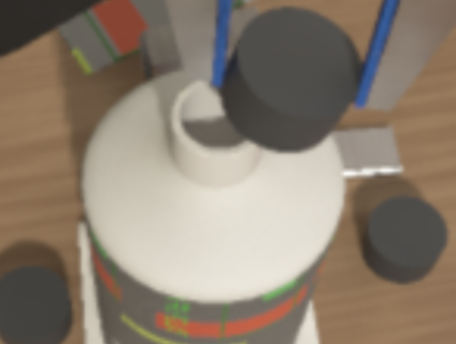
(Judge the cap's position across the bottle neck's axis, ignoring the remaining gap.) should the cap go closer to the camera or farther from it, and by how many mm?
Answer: farther from the camera, 1.8 mm
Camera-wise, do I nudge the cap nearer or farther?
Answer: farther
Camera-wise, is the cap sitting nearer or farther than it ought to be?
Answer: nearer
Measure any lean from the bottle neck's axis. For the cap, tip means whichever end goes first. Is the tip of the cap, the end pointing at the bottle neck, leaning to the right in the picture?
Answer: No
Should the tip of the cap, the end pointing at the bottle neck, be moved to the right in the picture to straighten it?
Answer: Yes
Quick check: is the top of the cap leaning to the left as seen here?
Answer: No.
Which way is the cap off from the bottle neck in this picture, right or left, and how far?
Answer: Right, 11.5 mm
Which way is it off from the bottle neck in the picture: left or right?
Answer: Right
